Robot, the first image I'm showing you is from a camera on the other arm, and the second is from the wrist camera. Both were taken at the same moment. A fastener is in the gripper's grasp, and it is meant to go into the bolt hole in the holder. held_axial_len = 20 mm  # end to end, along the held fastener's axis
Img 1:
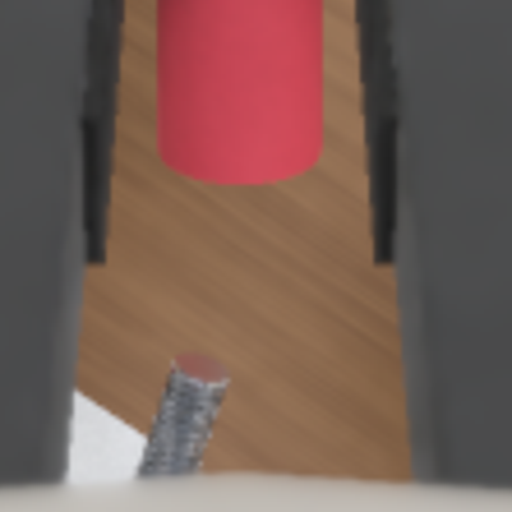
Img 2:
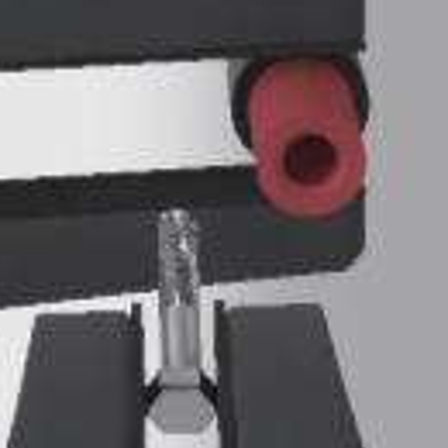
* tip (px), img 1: [202, 367]
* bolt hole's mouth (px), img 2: [311, 164]
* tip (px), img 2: [177, 224]
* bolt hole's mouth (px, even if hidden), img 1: [239, 148]
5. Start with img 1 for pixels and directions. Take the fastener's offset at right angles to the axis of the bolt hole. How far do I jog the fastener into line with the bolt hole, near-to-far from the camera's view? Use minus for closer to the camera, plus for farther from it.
+10.4 mm
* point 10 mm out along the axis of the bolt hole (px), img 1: [239, 320]
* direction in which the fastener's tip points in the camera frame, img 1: [0.30, -0.91, -0.30]
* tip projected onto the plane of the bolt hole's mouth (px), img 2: [176, 191]
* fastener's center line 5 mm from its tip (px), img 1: [173, 453]
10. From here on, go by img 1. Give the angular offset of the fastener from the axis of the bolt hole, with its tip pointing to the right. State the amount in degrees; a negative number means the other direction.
17
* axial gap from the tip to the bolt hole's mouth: 7.0 mm
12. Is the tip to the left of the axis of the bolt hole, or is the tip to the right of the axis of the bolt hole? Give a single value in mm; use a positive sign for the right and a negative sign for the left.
-1.9
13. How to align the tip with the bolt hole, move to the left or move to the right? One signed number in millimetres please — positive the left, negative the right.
-1.9
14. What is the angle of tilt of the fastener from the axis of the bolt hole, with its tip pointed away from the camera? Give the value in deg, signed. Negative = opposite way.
0
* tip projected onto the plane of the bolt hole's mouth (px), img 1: [201, 241]
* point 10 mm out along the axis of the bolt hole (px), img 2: [320, 211]
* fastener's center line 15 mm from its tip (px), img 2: [180, 359]
